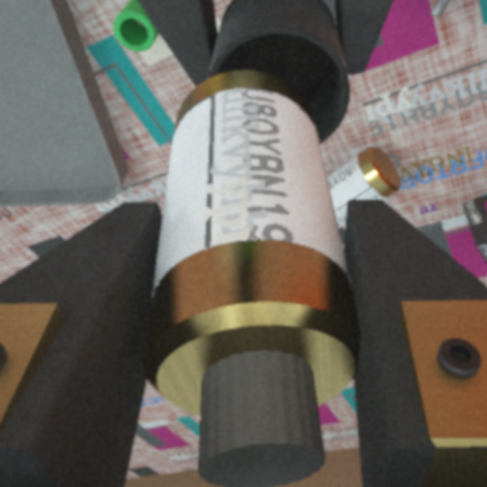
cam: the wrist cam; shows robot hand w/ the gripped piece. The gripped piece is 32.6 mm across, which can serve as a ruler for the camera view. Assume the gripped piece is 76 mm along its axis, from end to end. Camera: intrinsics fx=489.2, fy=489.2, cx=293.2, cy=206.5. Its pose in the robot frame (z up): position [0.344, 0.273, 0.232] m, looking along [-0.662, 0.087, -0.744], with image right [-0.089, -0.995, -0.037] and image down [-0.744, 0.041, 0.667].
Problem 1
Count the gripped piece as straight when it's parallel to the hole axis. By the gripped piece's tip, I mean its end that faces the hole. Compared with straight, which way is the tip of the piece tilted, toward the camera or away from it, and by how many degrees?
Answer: Toward the camera, 3°
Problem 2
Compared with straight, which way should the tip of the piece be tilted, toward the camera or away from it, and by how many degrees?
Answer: Away from the camera, 3°
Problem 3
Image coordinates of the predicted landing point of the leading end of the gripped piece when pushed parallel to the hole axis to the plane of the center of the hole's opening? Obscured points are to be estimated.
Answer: [247, 103]
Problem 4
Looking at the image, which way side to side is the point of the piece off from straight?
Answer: Left
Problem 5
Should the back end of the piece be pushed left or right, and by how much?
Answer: Left, 4°
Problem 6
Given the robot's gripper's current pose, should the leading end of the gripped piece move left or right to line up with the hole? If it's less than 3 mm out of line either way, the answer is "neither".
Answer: right
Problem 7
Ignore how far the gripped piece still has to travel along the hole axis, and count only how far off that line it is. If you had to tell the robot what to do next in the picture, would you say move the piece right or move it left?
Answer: I'd say move it right.
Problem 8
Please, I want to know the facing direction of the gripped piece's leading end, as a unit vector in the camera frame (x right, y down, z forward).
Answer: [-0.10, -0.69, 0.72]
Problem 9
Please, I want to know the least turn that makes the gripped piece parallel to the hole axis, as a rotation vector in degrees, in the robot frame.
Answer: [-4, 3, 0]
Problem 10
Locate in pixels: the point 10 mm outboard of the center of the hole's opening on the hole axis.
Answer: [279, 118]
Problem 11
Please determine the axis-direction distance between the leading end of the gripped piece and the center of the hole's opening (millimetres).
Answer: 12 mm
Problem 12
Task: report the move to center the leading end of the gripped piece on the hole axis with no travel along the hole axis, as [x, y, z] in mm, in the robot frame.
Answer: [0.7, -8.1, -0.6]
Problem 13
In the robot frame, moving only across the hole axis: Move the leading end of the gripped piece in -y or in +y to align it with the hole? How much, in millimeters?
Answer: -y, 8 mm
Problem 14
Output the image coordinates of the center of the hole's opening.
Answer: [278, 98]
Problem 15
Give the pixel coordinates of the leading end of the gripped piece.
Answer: [245, 128]
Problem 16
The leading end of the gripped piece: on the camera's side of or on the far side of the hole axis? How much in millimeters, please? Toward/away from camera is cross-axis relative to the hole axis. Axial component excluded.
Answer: far side, 2 mm
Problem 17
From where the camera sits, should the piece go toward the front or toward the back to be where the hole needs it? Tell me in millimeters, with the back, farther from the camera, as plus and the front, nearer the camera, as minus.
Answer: -2 mm
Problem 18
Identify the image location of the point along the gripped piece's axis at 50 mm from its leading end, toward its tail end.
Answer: [254, 302]
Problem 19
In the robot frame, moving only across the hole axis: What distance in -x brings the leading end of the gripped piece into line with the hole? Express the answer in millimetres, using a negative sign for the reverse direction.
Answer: -1
